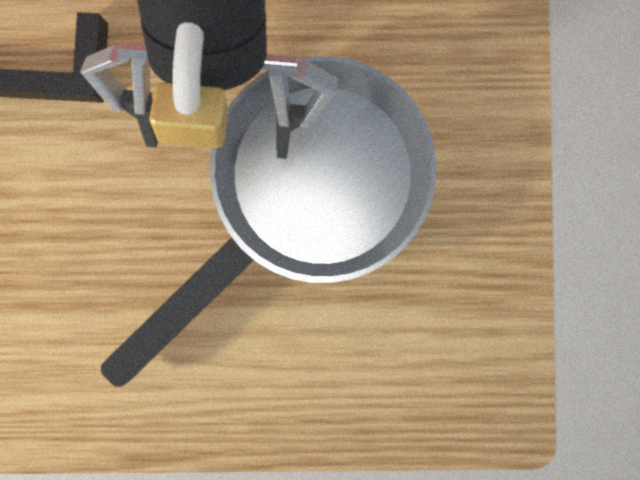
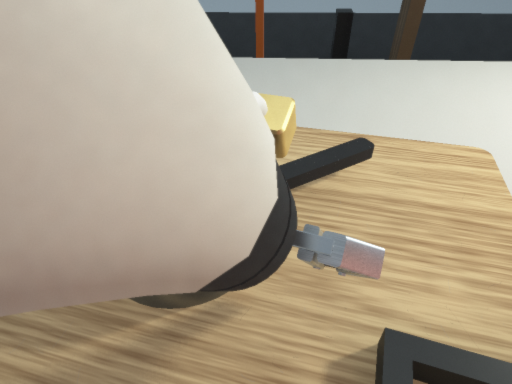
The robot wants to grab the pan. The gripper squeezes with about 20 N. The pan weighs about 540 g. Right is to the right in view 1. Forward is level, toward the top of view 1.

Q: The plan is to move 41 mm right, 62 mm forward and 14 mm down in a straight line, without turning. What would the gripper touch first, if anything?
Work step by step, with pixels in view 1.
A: Path of the gripper's tip: (217, 146) to (277, 64)
Height above the table: 35 mm to 21 mm
After 55 mm, a finger hits the pan at (322, 61).
Answer: The pan
